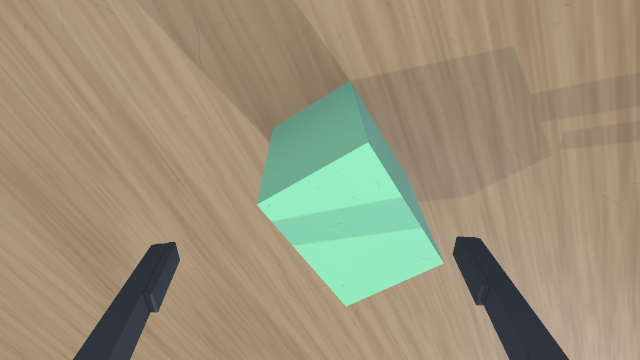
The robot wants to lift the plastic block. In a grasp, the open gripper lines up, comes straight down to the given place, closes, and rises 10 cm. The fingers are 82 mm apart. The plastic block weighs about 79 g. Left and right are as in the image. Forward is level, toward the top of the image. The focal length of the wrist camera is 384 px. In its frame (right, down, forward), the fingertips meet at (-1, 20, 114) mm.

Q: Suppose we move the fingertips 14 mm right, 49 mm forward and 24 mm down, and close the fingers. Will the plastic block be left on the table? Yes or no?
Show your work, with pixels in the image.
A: Open fingertips: (220, 62) and (507, 58)
Their height above the table: 28 mm
Way in: clear.
Between the pads: nothing. They close 10 mm to the side of it.
Answer: Yes

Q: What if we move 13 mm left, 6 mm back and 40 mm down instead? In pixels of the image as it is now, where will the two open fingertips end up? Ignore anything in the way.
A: (176, 194) and (385, 190)

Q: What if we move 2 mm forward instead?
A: (176, 244) and (455, 238)
